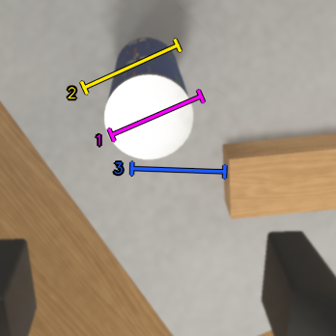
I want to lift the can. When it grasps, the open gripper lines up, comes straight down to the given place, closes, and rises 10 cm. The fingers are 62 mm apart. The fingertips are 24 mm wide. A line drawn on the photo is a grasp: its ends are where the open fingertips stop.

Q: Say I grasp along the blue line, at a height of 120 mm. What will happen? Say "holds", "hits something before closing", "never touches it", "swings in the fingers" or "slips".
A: never touches it
